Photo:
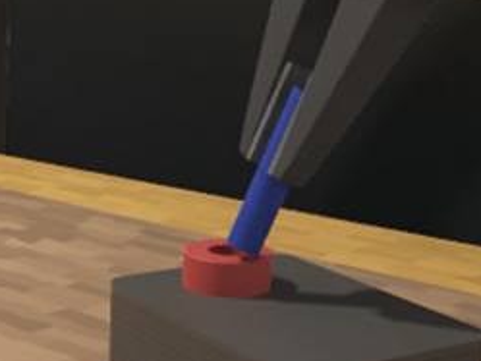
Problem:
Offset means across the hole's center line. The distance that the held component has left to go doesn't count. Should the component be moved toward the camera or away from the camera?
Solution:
away from the camera

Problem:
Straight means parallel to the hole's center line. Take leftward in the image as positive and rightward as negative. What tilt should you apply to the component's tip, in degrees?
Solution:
-20°

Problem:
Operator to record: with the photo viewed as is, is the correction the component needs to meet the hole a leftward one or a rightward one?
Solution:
Leftward
